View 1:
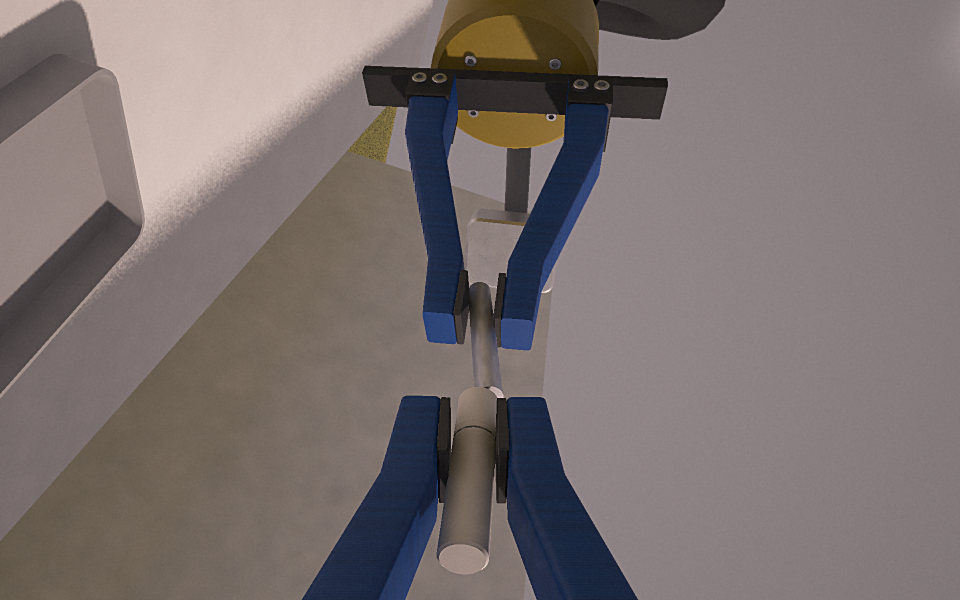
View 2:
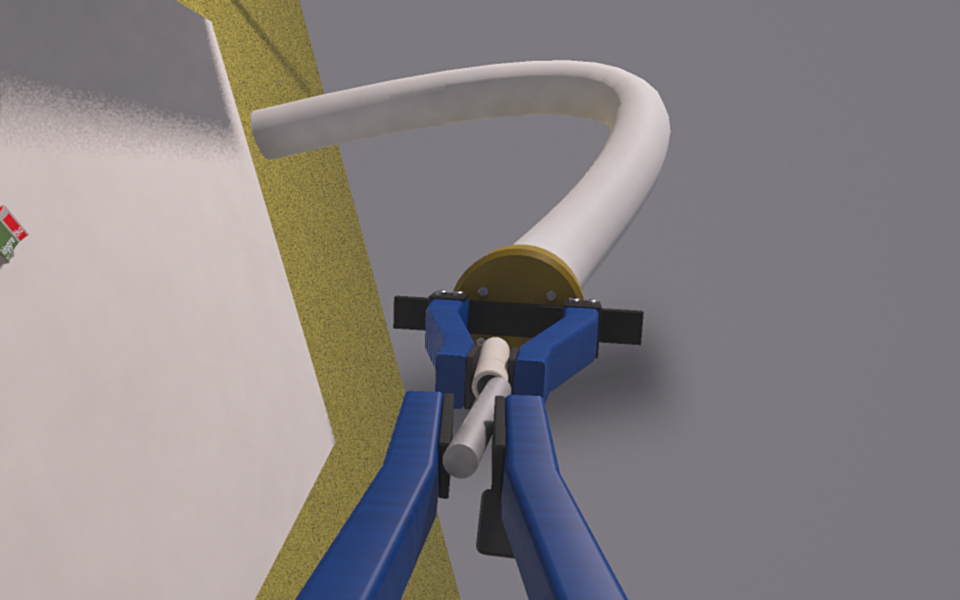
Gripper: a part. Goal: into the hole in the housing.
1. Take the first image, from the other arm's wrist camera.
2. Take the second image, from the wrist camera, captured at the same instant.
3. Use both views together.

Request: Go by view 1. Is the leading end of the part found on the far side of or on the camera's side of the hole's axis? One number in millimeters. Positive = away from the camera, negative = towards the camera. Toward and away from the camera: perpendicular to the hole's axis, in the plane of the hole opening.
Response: -0.3
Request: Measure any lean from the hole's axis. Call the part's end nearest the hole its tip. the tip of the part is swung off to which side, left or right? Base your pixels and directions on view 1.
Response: right
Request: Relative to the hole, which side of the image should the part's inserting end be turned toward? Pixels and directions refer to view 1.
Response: Left
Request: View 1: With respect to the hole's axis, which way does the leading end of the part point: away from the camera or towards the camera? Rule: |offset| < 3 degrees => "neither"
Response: neither
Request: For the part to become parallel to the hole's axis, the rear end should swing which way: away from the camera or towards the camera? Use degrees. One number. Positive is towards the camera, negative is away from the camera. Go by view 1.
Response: 1
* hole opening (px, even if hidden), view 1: (478, 401)
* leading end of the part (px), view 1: (489, 397)
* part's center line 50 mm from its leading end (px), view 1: (479, 299)
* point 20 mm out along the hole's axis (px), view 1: (483, 356)
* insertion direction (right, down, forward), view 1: [-0.07, 0.52, -0.85]
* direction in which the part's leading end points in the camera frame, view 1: [0.05, 0.52, -0.85]
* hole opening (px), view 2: (489, 387)
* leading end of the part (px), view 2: (498, 389)
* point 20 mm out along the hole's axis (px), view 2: (486, 408)
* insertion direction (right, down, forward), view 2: [0.06, -0.15, 0.99]
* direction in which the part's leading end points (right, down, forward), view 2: [0.17, -0.14, 0.98]
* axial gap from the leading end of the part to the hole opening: 1.6 mm
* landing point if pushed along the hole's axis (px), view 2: (498, 388)
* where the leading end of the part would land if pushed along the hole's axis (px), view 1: (488, 401)
